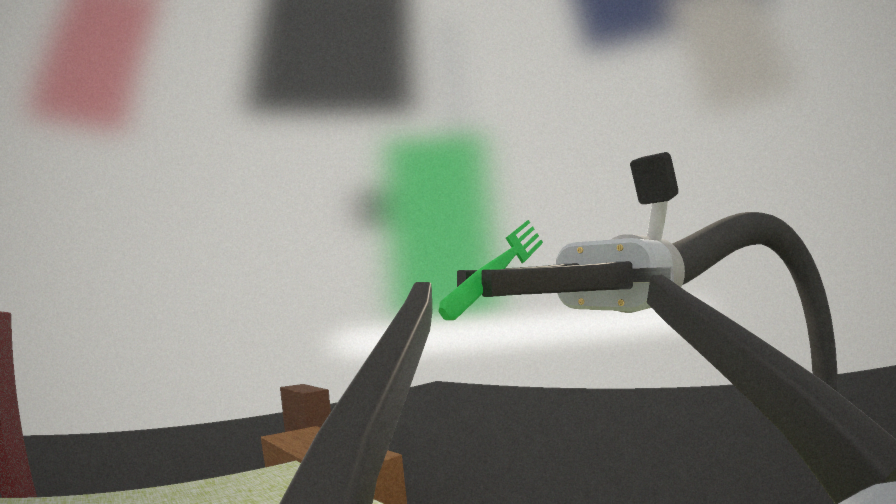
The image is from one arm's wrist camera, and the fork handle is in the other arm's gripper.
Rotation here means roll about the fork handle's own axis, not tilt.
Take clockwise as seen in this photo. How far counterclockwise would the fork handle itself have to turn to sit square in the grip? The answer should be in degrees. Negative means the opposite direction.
-19
